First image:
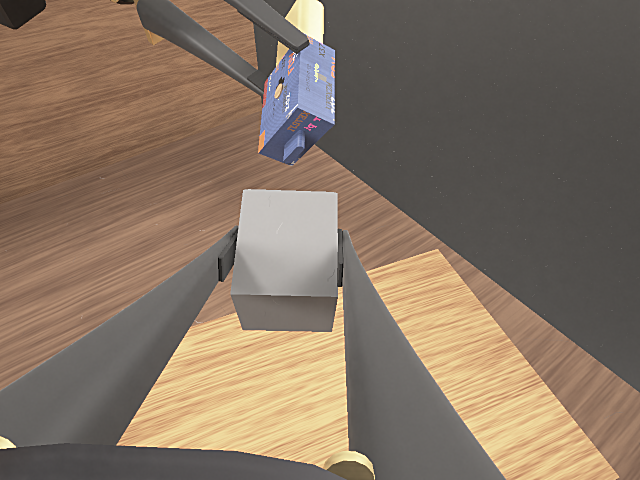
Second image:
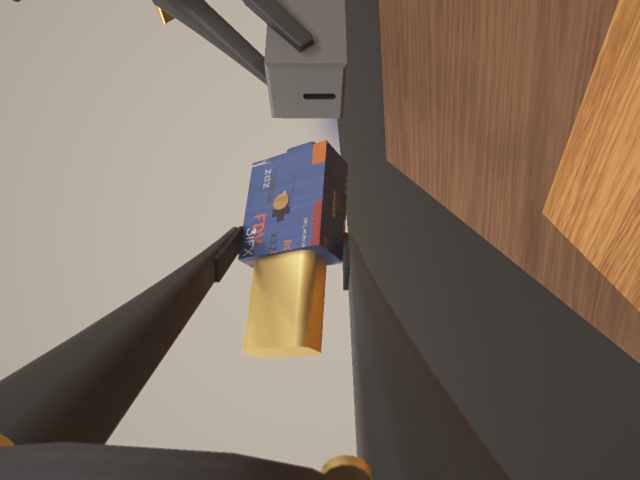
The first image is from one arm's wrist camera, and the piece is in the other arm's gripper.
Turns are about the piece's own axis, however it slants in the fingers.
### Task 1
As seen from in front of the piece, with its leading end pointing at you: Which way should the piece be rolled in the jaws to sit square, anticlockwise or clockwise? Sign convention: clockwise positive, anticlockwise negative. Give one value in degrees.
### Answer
-31
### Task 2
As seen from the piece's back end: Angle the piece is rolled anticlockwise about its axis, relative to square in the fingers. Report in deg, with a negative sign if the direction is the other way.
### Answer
+31
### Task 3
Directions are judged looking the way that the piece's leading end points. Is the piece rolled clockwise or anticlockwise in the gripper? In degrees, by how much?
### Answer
anticlockwise, 31 deg
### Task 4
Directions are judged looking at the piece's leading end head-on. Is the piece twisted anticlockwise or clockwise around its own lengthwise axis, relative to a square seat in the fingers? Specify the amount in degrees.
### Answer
clockwise, 31 deg
